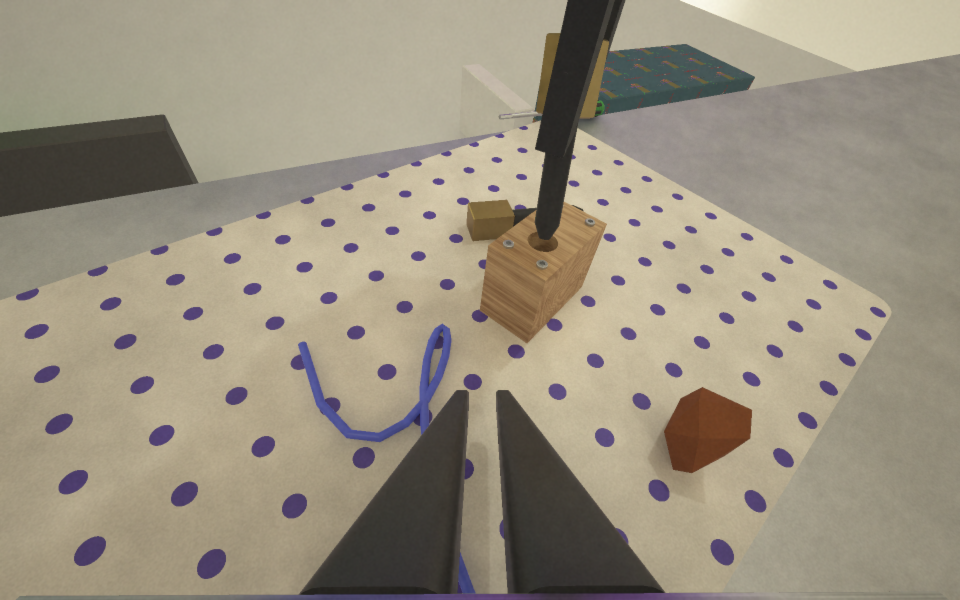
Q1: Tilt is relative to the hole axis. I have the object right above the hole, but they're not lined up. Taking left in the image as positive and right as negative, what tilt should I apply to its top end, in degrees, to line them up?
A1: -5.0°
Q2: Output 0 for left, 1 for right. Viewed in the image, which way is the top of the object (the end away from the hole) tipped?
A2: 0
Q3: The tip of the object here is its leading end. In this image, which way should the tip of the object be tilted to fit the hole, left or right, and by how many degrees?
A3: Left, 5.0 degrees
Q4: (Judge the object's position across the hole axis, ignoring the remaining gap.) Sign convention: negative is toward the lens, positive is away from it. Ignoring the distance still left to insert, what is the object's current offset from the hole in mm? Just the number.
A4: -2
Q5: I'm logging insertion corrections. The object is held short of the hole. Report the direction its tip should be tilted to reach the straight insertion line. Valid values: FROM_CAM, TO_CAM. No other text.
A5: FROM_CAM
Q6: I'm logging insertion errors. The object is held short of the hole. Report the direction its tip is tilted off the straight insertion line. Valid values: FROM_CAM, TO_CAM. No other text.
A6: TO_CAM
